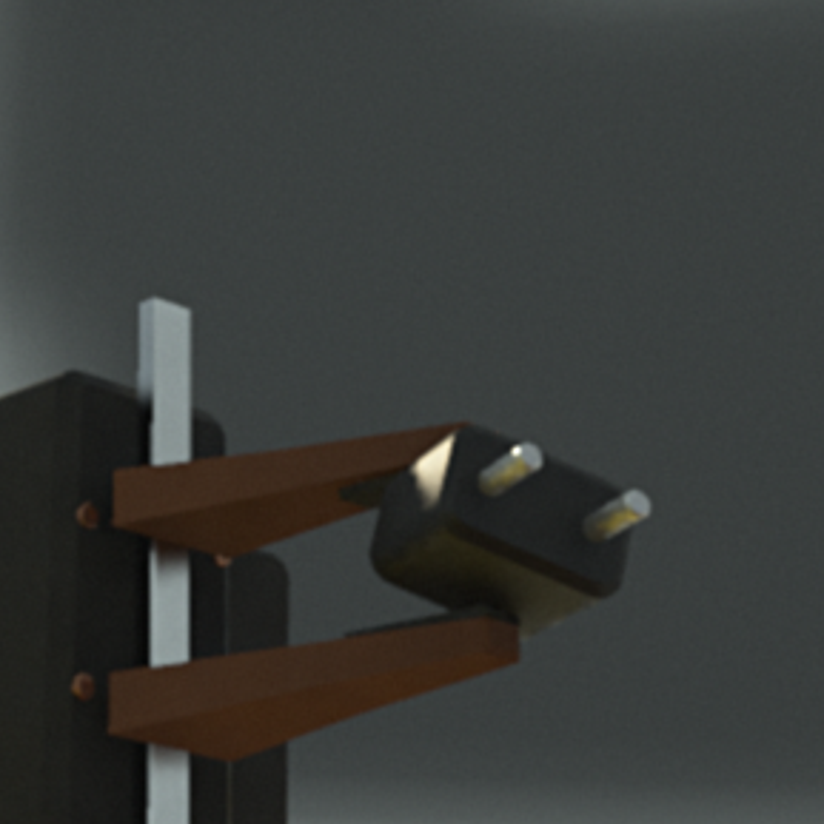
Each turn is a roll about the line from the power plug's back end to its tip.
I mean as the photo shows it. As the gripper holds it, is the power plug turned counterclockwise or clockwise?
Clockwise
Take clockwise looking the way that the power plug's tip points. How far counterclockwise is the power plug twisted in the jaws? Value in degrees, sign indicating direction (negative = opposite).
17
